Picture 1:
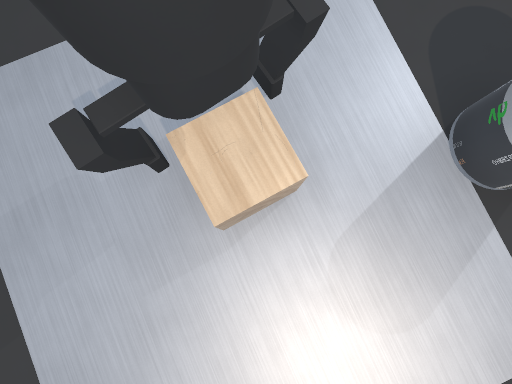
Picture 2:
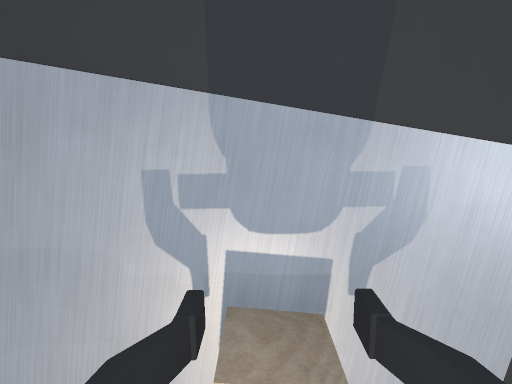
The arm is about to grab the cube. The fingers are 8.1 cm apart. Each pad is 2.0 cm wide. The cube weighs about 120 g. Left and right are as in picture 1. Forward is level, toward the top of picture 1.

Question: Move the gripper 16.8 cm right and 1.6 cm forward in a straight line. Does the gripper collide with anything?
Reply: Yes
